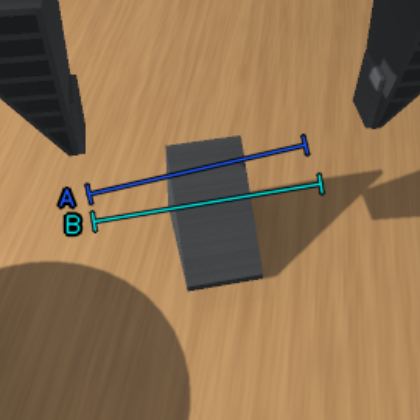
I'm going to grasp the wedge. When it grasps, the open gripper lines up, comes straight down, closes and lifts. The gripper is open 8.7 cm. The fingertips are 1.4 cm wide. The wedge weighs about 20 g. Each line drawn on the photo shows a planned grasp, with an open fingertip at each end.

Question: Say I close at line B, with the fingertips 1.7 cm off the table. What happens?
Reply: It's held firmly, and lifts cleanly.
